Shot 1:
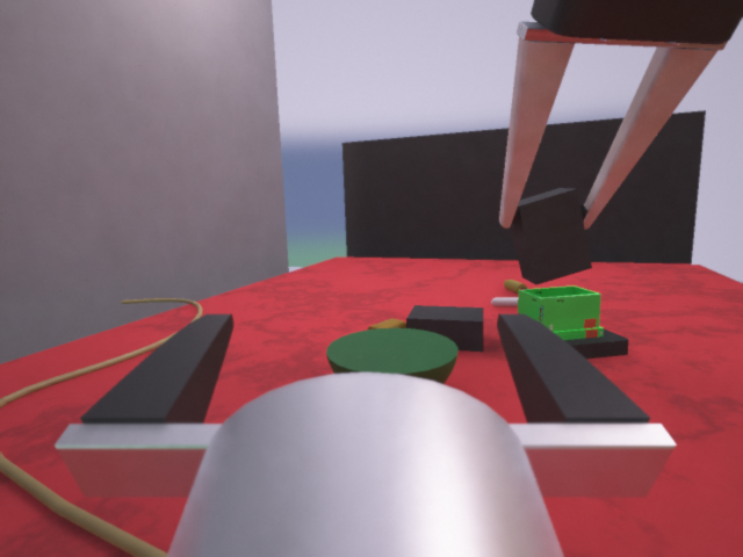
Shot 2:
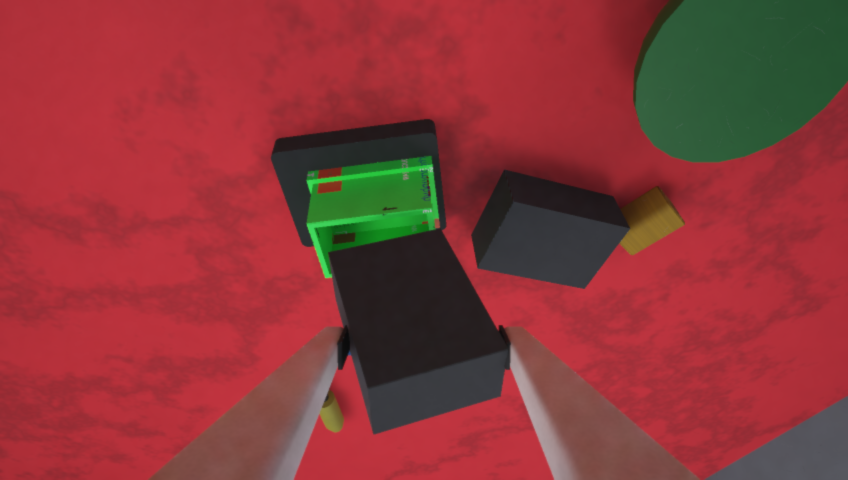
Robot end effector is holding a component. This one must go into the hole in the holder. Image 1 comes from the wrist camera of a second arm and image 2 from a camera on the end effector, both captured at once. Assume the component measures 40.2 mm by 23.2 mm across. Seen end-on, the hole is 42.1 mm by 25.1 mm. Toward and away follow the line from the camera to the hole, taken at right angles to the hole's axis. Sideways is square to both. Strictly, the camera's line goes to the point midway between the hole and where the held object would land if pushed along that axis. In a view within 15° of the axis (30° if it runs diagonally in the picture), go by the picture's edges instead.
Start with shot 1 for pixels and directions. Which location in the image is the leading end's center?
(555, 273)
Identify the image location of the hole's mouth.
(558, 291)
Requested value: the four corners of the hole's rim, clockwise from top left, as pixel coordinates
(522, 289), (573, 286), (596, 293), (541, 297)
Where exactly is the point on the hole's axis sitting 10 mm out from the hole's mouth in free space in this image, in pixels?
(558, 278)
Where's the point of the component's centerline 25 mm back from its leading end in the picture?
(548, 240)
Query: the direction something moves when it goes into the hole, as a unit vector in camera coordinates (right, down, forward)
[0.03, 0.99, 0.16]
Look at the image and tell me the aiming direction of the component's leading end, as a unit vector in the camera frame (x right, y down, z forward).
[0.29, 0.94, 0.20]
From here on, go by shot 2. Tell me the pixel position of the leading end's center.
(387, 263)
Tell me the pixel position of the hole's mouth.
(376, 245)
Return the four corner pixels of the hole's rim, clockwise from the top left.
(313, 227), (426, 213), (433, 261), (329, 274)
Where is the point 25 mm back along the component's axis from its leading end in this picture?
(407, 313)
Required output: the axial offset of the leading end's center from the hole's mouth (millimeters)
14.3
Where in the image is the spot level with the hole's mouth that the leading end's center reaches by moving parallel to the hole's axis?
(386, 237)
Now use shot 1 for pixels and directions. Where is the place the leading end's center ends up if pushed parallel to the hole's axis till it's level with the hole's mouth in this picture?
(555, 292)
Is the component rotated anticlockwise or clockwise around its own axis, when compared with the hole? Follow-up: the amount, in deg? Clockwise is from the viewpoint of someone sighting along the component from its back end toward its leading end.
6° clockwise
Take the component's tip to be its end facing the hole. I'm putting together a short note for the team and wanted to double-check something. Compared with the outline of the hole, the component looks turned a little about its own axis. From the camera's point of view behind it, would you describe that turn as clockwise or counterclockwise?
Clockwise
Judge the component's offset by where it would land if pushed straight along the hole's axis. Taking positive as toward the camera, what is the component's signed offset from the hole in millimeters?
+5.5 mm
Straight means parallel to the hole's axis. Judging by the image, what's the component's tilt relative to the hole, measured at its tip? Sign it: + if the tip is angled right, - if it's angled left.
12°
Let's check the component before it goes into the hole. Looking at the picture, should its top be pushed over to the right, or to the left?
Right
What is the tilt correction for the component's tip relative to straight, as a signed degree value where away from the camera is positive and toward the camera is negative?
-9°
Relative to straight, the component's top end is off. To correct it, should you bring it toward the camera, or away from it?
away
